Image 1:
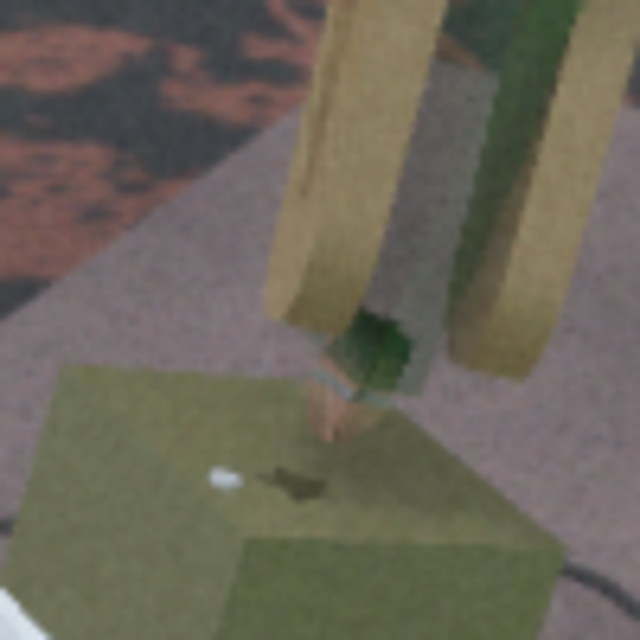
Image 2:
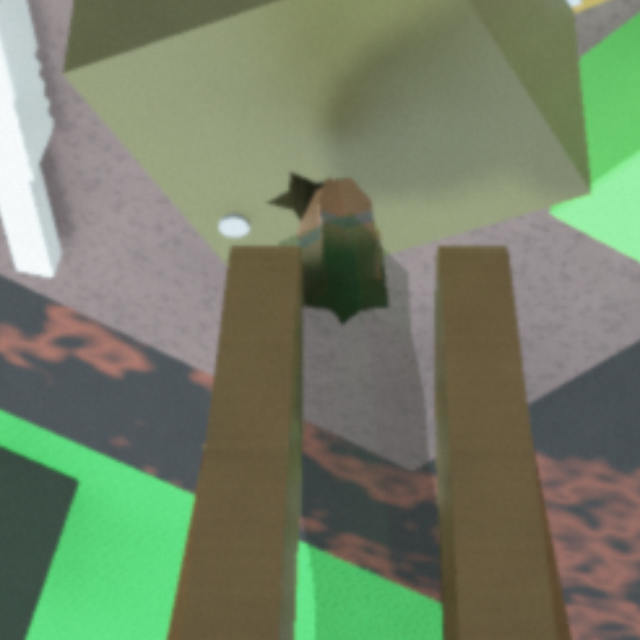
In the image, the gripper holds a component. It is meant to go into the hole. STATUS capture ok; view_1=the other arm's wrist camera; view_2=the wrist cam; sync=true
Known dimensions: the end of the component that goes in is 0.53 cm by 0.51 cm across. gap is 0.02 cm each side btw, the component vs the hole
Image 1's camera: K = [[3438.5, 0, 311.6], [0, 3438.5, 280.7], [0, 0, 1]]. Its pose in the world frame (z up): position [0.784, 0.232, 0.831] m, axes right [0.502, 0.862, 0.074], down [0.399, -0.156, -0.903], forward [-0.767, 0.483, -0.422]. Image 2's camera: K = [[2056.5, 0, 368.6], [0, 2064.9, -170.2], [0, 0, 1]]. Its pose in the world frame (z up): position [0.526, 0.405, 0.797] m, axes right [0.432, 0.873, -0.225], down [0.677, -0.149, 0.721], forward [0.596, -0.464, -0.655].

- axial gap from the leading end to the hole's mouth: 2.3 mm
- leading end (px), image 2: (336, 187)
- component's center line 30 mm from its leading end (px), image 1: (513, 19)
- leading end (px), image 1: (327, 435)

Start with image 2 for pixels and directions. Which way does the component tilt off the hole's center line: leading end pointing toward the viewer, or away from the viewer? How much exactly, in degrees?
toward, 1 deg

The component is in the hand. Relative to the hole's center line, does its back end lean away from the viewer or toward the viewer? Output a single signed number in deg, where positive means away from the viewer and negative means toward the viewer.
1
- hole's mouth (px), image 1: (298, 486)

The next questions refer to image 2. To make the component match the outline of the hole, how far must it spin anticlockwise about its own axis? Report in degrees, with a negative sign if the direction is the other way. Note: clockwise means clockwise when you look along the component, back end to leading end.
-2

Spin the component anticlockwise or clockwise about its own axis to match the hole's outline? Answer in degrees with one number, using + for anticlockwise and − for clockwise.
-2

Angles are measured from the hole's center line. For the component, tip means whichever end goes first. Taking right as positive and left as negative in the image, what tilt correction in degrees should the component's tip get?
6°

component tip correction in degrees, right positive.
6
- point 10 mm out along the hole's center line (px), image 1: (344, 343)
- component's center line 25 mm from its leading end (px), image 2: (377, 555)
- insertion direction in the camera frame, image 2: [0.00, -0.66, 0.75]

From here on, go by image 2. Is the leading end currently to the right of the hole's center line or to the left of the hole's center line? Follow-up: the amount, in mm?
right, 1.6 mm

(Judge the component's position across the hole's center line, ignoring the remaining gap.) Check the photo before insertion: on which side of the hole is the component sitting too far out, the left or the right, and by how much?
The right, 1.6 mm
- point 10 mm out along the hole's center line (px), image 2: (308, 327)

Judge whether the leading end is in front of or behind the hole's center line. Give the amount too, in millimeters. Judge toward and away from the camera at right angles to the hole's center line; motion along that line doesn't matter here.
in front, 4.1 mm

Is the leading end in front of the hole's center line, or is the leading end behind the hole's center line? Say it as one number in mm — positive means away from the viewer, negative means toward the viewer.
-4.1
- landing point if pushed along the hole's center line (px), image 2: (336, 159)
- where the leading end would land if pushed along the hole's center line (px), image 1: (317, 468)
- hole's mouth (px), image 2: (312, 199)

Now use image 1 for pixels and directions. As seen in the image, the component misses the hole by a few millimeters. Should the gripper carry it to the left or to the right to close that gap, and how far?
To the left, 0.8 mm
